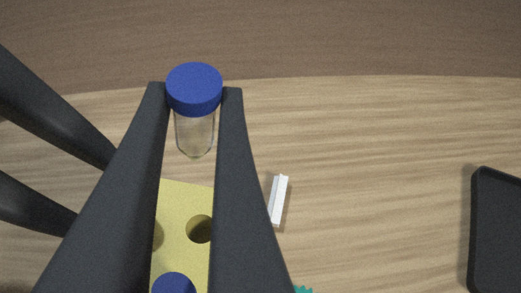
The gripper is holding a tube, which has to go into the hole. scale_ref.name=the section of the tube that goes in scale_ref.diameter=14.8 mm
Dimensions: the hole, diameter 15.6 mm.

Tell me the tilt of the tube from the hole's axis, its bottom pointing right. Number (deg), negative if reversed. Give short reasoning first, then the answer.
Bottom at [195, 157]
30 mm back along its center line: [194, 113]
If it were straight, that would be at [185, 112]
The difference has a component of 8.3 px right
At about 2.89 px/mm, that's 8.3 / 2.89 = 2.9 mm
Its upper end leans asin(2.9 / 30) = 6° that way, so its bottom points left
So: -6
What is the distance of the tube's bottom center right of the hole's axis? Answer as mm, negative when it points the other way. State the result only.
5.6
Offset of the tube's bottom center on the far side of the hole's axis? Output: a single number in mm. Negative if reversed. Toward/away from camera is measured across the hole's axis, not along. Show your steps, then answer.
Bottom at [195, 157], hole at [201, 228]
Gap along the axis ≈ 40.2 mm
Pushed straight in, it lands at [204, 197]
Its miss has a component of 29.1 px away from the camera
Scale that way ≈ 1.82 px/mm
Offset = 29.1 / 1.82 = 16.0 mm
So: 16.0
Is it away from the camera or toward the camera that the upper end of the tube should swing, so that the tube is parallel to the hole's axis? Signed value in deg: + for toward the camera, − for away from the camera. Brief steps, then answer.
If it were straight, the tube would be seen about 32° from end-on
It's seen about 31° from end-on
Its upper end leans 32 - 31 = 1° toward the camera, so its bottom points away from the camera
So: -1
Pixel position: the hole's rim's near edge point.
[204, 243]
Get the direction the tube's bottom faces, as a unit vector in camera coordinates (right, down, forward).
[-0.11, 0.54, 0.83]
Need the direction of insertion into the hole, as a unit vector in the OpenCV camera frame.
[-0.01, 0.55, 0.84]
